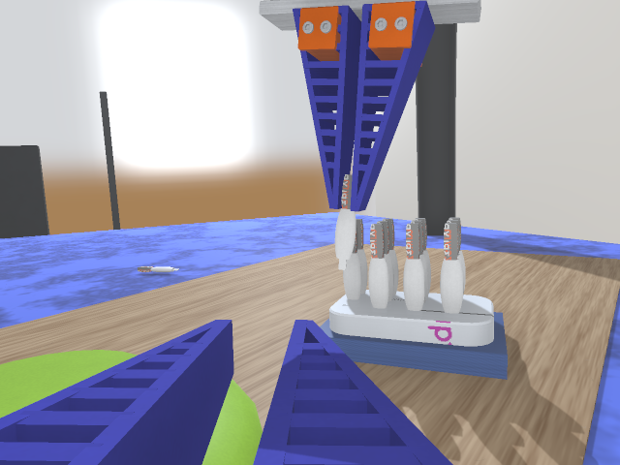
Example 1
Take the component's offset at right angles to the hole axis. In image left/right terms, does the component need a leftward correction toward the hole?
No
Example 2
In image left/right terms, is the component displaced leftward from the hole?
Yes
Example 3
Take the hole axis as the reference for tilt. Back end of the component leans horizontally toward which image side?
Right
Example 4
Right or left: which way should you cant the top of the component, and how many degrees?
Left, 7.5 degrees
